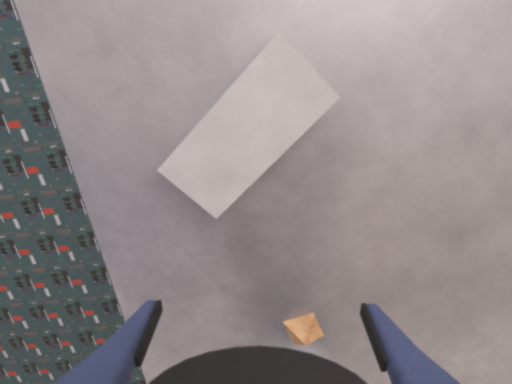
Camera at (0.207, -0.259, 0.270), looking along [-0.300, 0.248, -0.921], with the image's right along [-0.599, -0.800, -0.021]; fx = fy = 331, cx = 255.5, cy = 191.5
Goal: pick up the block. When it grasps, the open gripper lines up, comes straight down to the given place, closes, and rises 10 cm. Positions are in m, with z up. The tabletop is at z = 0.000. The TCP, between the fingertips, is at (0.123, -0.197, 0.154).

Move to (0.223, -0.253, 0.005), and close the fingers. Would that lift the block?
No

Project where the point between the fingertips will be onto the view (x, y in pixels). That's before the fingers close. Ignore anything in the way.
(242, 38)
